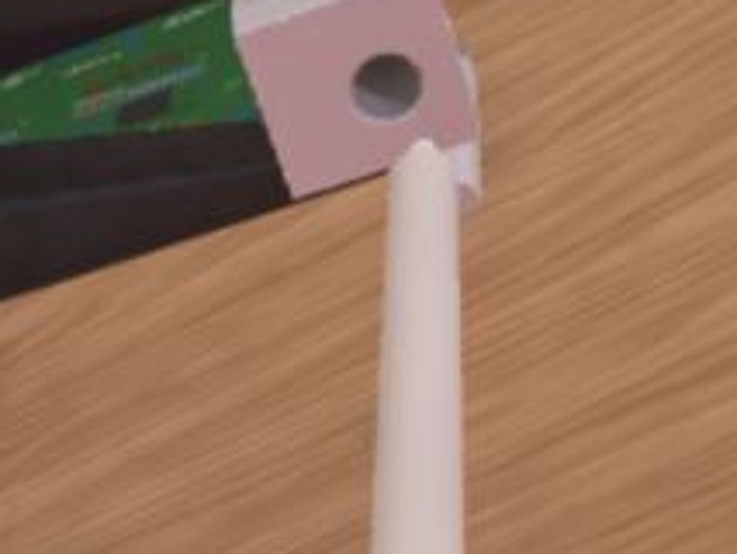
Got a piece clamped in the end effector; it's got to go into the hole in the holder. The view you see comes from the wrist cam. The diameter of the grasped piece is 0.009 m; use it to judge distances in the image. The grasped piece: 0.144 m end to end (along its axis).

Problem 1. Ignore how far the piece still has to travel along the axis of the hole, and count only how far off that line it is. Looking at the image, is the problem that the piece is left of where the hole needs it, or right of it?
It's right of it.
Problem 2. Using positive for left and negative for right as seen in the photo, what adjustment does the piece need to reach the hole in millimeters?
+4 mm
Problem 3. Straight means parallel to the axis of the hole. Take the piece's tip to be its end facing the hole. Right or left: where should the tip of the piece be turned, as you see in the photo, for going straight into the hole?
left
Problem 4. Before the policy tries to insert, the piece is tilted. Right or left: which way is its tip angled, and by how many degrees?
Right, 6 degrees
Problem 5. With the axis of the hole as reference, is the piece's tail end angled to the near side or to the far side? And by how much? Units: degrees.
near side, 2 deg
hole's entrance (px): [386, 88]
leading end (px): [423, 136]
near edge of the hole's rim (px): [379, 56]
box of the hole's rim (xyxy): [351, 55, 422, 121]
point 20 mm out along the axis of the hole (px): [398, 147]
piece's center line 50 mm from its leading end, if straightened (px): [465, 314]
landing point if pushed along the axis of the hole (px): [413, 91]
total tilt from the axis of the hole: 6 deg
